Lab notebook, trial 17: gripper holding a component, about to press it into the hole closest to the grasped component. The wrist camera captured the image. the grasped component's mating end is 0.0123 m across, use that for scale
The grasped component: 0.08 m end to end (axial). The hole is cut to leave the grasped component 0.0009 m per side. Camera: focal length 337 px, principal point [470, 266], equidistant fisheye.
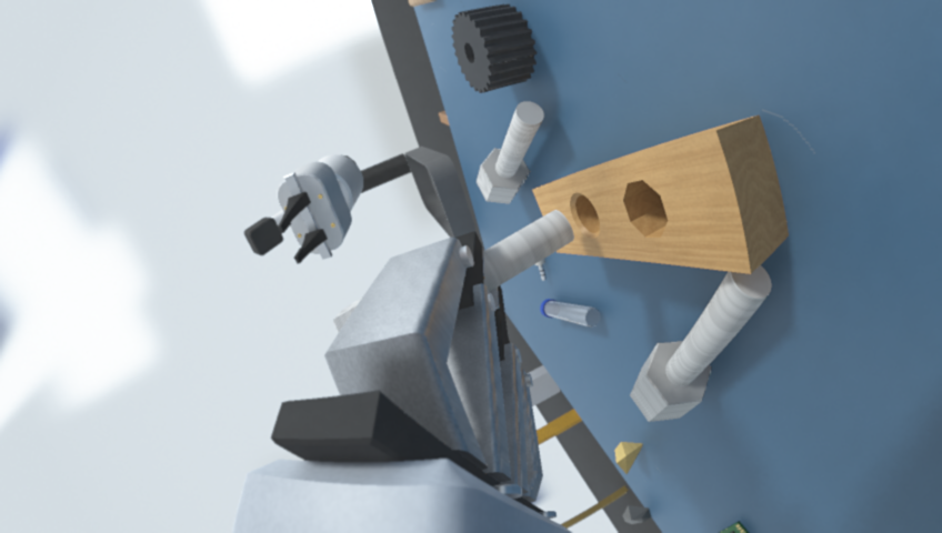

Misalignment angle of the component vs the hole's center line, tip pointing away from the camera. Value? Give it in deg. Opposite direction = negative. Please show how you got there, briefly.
If it were straight, the component would be seen about 64° from end-on
It's seen about 68° from end-on
Its back end leans 68 - 64 = 4° away from the camera, so its tip points towards the camera
Answer: -4
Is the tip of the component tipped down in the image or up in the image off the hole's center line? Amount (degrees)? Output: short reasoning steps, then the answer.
Tip at [563, 225]
30 mm back along its center line: [488, 270]
If it were straight, that would be at [485, 261]
The difference has a component of 9.3 px down in the image
At about 3.11 px/mm, that's 9.3 / 3.11 = 3.0 mm
Its back end leans asin(3.0 / 30) = 6° that way, so its tip points up in the image
Answer: Up, 6°
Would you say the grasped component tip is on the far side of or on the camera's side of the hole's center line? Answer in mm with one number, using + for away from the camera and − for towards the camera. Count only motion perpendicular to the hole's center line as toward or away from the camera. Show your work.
Tip at [563, 225], hole at [584, 215]
Gap along the axis ≈ 8.4 mm
Pushed straight in, it lands at [582, 217]
Its miss has a component of 2.3 px away from the camera
Scale that way ≈ 1.38 px/mm
Offset = 2.3 / 1.38 = 1.7 mm
Answer: +1.7
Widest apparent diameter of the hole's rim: 41 px
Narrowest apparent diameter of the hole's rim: 20 px
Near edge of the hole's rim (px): [593, 211]
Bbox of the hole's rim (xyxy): [572, 196, 597, 234]
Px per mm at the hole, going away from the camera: 1.4
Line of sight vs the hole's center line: 60°
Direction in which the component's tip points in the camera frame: [0.86, -0.50, 0.08]
